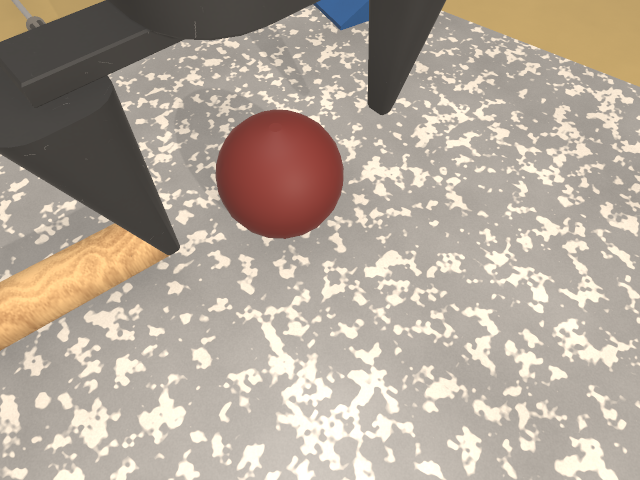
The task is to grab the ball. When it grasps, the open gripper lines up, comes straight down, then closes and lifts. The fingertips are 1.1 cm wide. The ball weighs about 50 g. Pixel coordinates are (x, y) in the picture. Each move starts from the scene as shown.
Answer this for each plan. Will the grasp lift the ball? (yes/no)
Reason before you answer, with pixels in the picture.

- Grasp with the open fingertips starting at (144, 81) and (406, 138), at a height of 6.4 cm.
Way in: clear.
Between the pads: nothing. They close 1.0 cm short of it.
Answer: no

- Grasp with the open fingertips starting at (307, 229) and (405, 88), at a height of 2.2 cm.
Way in: a finger hits the ball at (294, 198).
Answer: no

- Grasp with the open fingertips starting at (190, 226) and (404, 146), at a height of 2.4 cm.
Way in: clear.
The fingers overlap it by 3.0 cm from their tips.
Width at the pads: 5.3 cm
Once gripped, the pads press on it about 10° from head-on.
Weight: about 50 g
Center of mass: (280, 175), 0.7 cm horizontally from the middle of where it's gripped
The pads can hold that.
Answer: yes

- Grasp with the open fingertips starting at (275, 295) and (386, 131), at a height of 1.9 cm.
Way in: clear.
The fingers overlap it by 2.6 cm from their tips.
They meet a corner or a slope.
That's too steep for friction to hold.
Answer: no

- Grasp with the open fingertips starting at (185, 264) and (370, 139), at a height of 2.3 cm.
Way in: clear.
The fingers overlap it by 3.1 cm from their tips.
Width at the pads: 5.2 cm
Once gripped, the pads press on it about 10° from head-on.
Weight: about 50 g
Center of mass: (280, 175), 0.8 cm horizontally from the middle of where it's gripped
The pads can hold that.
Answer: yes

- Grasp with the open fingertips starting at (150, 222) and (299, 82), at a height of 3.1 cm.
Way in: clear.
The fingers overlap it by 1.4 cm from their tips.
They meet a corner or a slope.
That's too steep for friction to hold.
Answer: no

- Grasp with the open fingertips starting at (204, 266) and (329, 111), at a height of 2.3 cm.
Way in: clear.
The fingers overlap it by 3.2 cm from their tips.
Width at the pads: 5.4 cm
Once gripped, the pads press on it head-on.
Weight: about 50 g
Center of mass: (280, 175), 0.3 cm horizontally from the middle of where it's gripped
The pads can hold that.
Answer: yes

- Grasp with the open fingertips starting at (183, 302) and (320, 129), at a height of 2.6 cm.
Way in: clear.
The fingers overlap it by 2.8 cm from their tips.
Width at the pads: 5.4 cm
Once gripped, the pads press on it head-on.
Weight: about 50 g
Center of mass: (280, 175), 0.1 cm horizontally from the middle of where it's gripped
The pads can hold that.
Answer: yes
